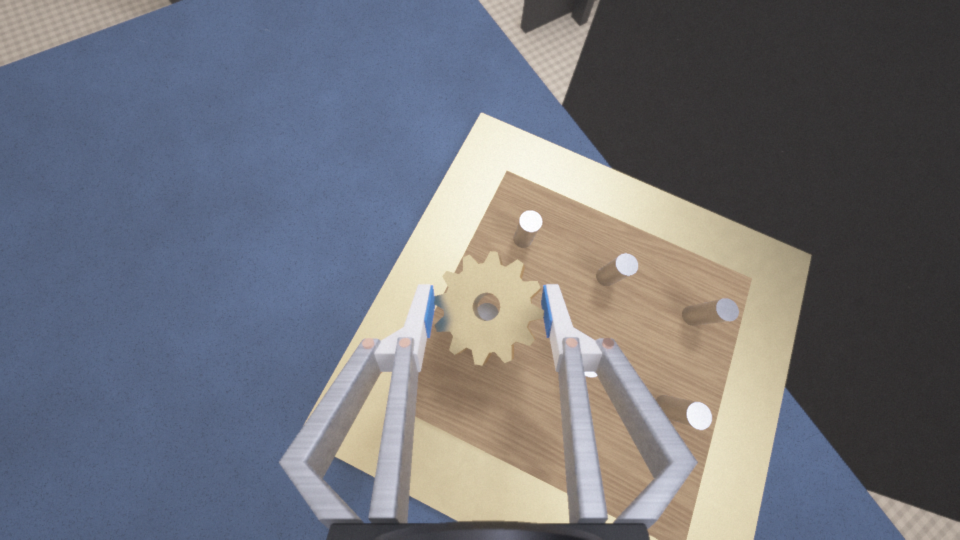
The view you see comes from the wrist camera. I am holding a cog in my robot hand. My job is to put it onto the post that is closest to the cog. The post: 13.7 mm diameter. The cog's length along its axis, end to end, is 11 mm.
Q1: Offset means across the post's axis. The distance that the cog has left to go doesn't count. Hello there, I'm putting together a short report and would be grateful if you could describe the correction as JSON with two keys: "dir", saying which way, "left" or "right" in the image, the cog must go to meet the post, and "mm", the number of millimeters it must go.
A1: {"dir": "left", "mm": 1.0}
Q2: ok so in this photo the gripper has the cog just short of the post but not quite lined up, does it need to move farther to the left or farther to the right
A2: farther to the left
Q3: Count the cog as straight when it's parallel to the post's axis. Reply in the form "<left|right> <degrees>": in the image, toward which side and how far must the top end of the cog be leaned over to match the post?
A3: right 13.1
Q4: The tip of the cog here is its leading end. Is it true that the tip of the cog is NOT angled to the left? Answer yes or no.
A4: yes
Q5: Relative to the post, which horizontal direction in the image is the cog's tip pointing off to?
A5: Right
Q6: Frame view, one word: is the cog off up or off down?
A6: up
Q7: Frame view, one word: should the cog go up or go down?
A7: down
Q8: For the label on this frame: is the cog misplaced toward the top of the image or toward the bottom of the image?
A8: Top
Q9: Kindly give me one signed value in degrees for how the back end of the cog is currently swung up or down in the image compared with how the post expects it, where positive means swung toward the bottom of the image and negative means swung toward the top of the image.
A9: +4.4°
